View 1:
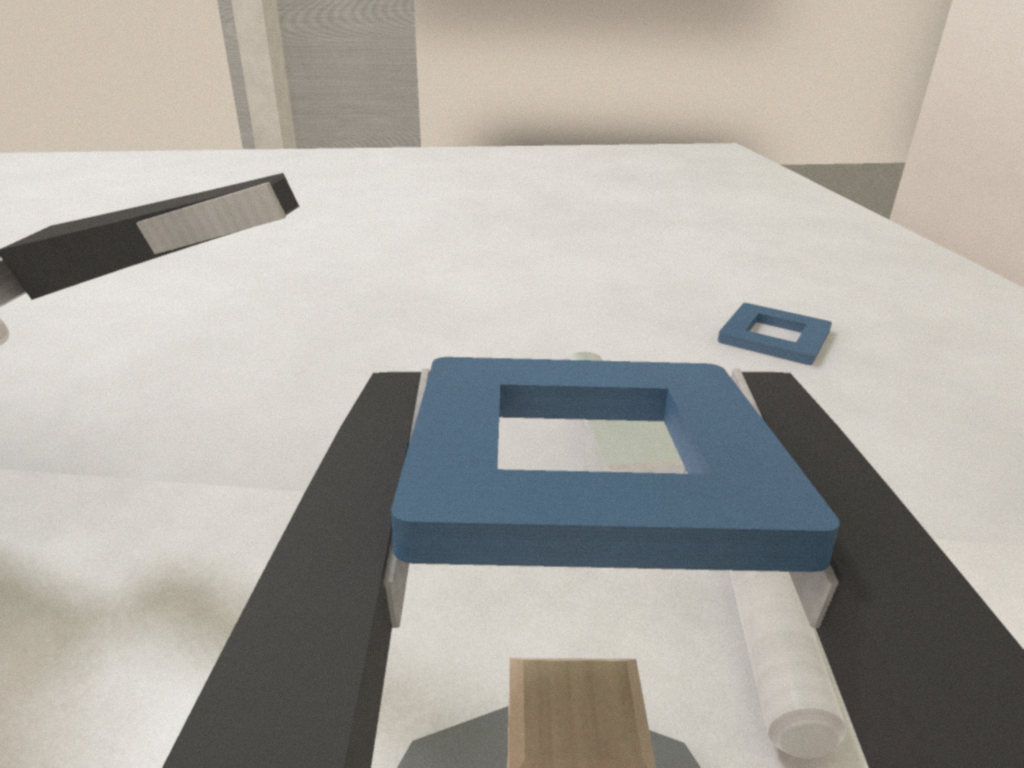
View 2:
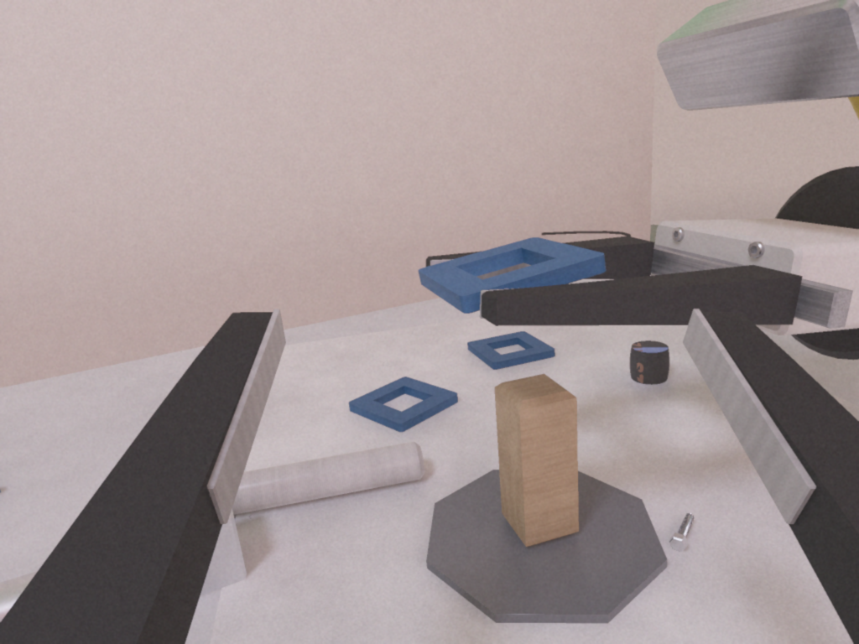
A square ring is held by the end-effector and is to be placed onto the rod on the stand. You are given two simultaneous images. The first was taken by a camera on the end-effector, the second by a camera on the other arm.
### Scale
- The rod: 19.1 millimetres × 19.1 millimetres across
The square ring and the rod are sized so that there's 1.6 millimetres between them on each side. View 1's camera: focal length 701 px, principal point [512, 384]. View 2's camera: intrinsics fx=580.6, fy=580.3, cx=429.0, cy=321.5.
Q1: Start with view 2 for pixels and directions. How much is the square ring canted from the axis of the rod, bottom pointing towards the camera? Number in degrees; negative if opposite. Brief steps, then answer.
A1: If it were straight, the square ring would be seen about 76° from end-on
It's seen about 75° from end-on
Its top leans 76 - 75 = 1° towards the camera, so its bottom points away from the camera
=> -1
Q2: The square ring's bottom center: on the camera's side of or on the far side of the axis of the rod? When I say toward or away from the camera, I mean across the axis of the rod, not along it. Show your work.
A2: View 2: bottom at [506, 278], rod at [533, 386]
View 1: bottom at [590, 460], rod at [579, 706]
Let g be the gap along the axis, d the offset away from view 2's camera, and s the offset to the right in view 2
s ≈ -6.9 mm
In view 2 it looks 31.5 mm out along the axis: 0.91 g + 0.41 d + 0.01 s = 31.5
In view 1 it looks -1.5 mm across the axis (right is positive): 0.97 d - 0.26 s = -1.5
Solving: g = 36.2 mm, d = -3.4 mm
=> Camera's side
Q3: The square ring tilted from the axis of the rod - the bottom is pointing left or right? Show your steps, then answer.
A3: Bottom at [506, 278]
10 mm back along its center line: [500, 245]
If it were straight, that would be at [504, 244]
The difference has a component of 4.1 px left
At about 3.51 px/mm, that's 4.1 / 3.51 = 1.2 mm
Its top leans asin(1.2 / 10) = 7° that way, so its bottom points right
=> Right
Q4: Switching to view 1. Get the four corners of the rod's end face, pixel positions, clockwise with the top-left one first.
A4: [523, 660], [626, 660], [642, 760], [524, 759]
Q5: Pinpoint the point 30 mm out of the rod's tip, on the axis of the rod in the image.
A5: [594, 542]
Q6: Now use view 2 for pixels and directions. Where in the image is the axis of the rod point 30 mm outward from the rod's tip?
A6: [530, 294]
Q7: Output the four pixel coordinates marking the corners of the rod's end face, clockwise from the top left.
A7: [502, 382], [544, 373], [567, 390], [522, 400]
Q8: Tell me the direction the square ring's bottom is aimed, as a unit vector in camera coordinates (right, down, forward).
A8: [0.21, 0.93, 0.31]
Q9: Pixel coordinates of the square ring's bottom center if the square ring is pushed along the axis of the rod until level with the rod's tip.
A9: [511, 391]
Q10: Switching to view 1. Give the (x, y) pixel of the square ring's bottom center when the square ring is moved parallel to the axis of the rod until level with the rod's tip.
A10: [573, 659]
